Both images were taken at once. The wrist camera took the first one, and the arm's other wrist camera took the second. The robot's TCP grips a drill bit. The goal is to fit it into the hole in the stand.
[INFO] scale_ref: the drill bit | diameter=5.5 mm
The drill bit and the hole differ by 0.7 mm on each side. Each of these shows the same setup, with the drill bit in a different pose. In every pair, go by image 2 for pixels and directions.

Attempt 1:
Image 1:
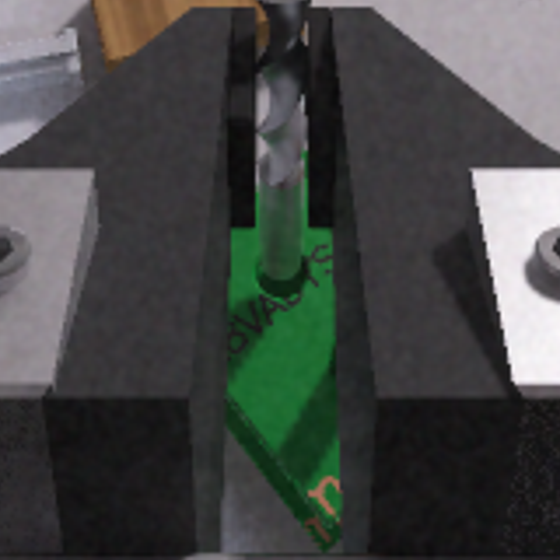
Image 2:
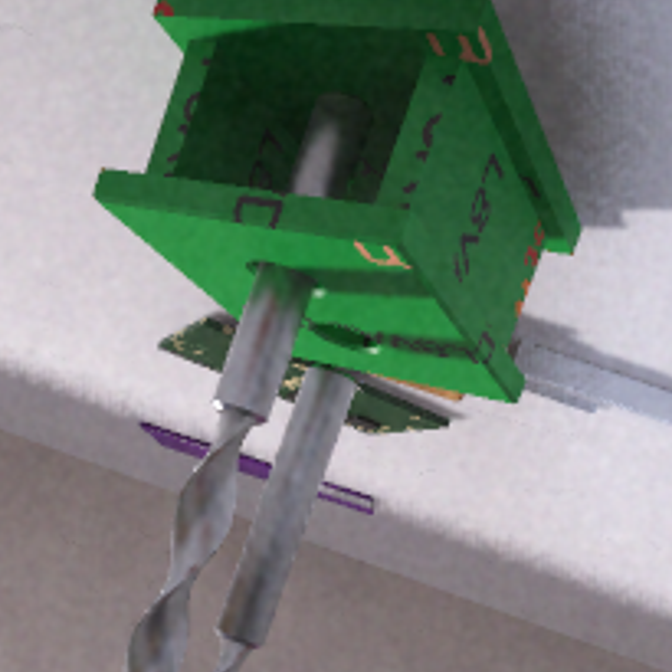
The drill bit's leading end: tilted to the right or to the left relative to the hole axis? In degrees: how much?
0°
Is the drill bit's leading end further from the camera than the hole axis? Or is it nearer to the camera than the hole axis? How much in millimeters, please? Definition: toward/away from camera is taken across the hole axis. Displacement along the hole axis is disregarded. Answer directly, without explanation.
0 mm
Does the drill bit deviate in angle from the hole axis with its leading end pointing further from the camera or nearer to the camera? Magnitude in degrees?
0°
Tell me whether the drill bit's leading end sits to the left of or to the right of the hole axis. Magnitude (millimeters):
0 mm
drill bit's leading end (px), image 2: (333, 372)
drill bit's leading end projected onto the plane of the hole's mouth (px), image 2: (345, 338)

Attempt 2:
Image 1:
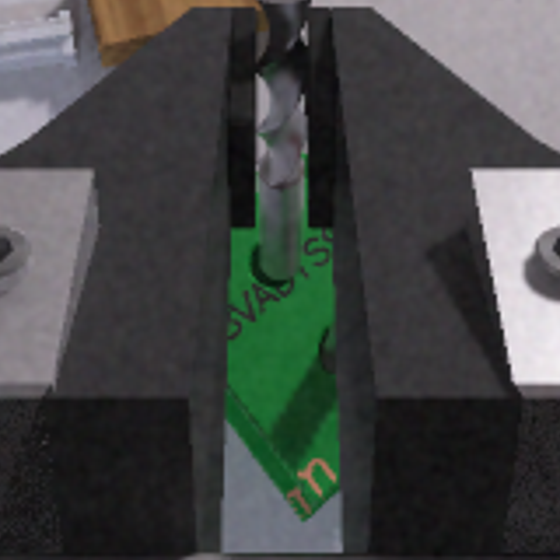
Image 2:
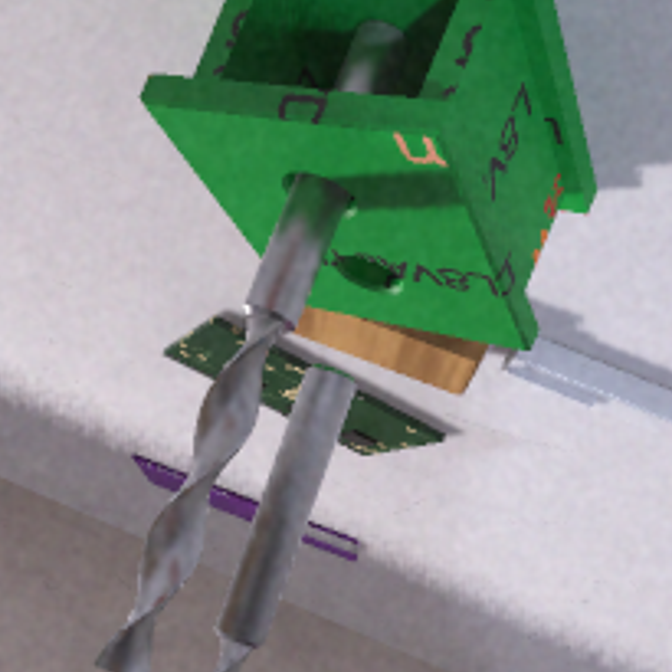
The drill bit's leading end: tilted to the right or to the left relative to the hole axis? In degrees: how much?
3° left
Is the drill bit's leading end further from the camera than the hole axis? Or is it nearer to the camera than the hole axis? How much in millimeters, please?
4 mm nearer
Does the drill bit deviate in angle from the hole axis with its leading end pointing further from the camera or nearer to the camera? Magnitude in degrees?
4° nearer
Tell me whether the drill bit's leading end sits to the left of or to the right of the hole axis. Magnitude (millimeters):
1 mm right
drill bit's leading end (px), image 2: (333, 372)
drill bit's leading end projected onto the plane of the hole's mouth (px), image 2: (378, 264)

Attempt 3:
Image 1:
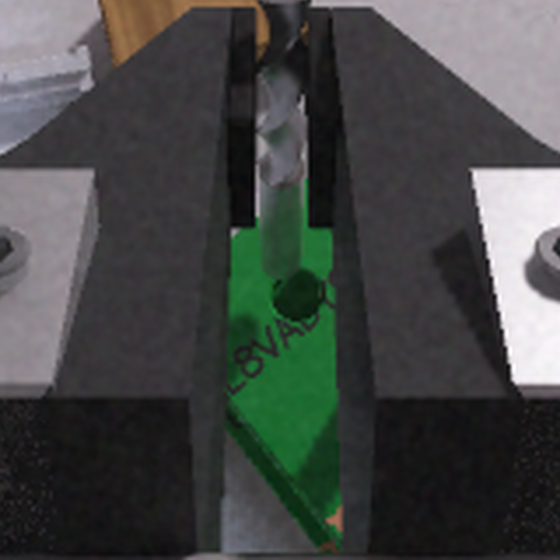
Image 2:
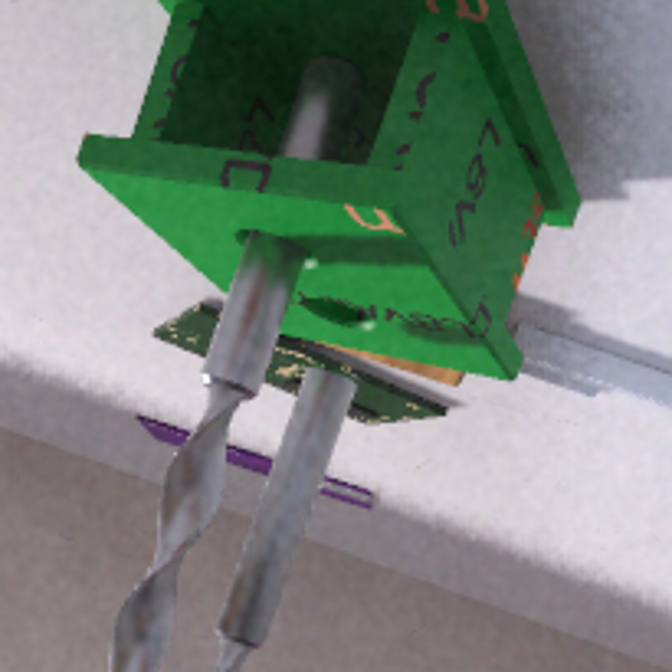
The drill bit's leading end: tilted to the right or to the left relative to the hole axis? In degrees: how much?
0°
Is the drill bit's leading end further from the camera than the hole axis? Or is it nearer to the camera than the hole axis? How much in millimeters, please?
3 mm further
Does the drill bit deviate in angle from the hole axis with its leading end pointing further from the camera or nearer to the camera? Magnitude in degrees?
0°
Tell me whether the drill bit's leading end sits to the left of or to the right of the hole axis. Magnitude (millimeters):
2 mm right
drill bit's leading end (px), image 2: (333, 372)
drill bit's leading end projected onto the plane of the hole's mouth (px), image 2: (349, 326)
